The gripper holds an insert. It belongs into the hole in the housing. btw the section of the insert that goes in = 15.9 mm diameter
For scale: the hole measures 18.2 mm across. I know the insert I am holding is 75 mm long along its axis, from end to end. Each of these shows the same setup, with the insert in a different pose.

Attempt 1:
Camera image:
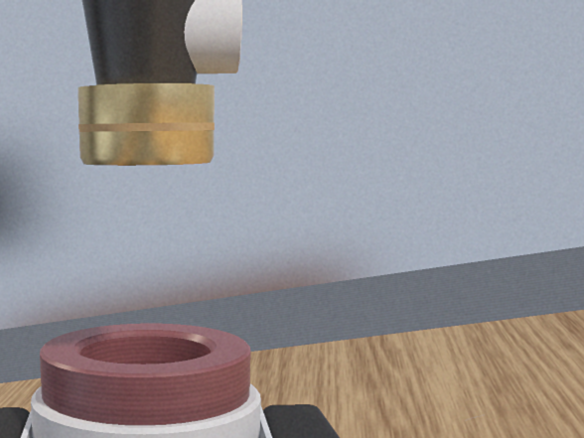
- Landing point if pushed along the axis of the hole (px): (149, 367)
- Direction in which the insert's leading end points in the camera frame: [0.01, 0.97, 0.25]

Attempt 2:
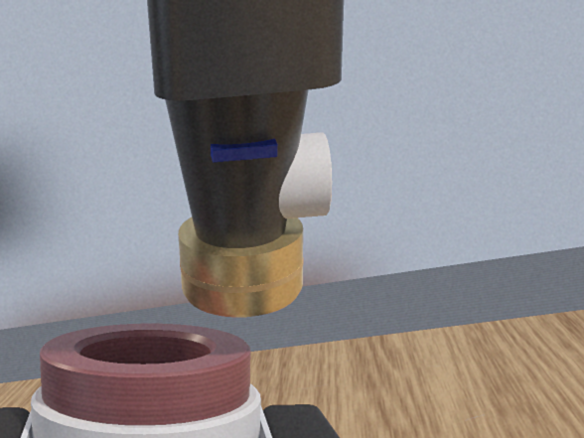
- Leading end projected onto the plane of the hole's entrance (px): (240, 349)
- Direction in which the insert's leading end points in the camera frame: [0.08, 0.85, 0.53]

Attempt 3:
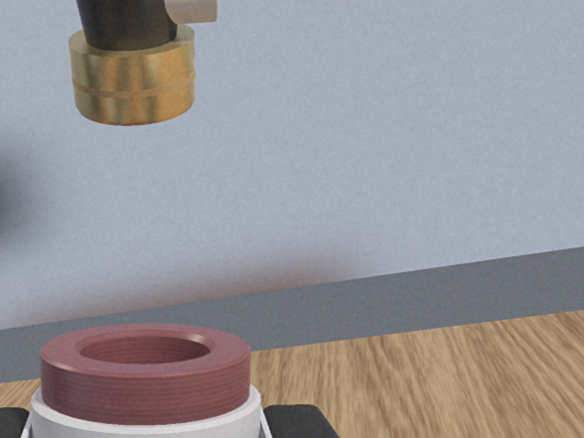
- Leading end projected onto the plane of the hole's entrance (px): (139, 342)
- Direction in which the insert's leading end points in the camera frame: [0.06, 0.80, 0.59]

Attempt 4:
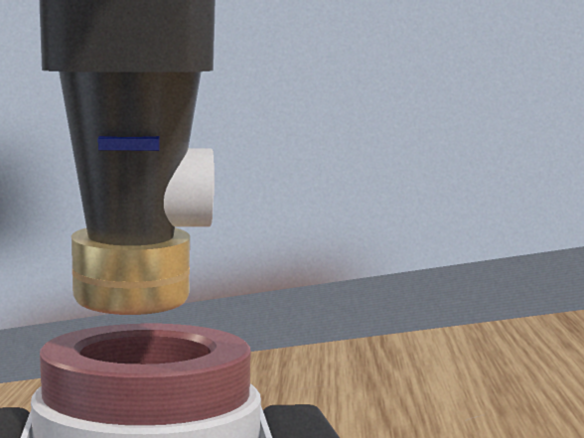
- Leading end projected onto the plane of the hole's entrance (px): (131, 345)
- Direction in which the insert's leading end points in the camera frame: [0.00, 0.94, 0.35]

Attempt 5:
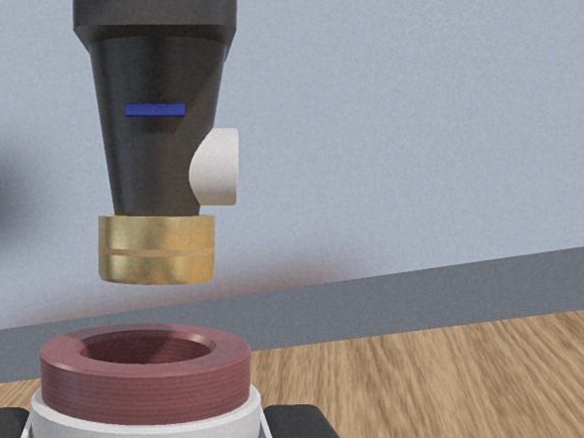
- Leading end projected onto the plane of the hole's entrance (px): (156, 343)
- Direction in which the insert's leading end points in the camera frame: [0.00, 0.98, 0.19]

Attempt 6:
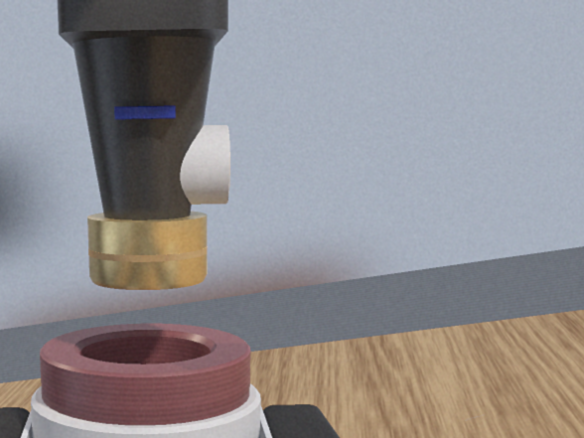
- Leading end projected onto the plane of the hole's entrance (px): (149, 346)
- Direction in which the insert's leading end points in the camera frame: [0.02, 0.97, 0.26]

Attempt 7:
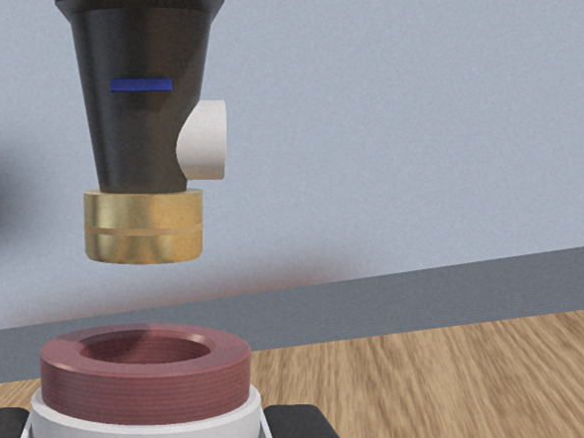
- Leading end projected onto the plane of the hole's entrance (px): (145, 345)
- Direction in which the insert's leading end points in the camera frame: [0.01, 0.97, 0.25]
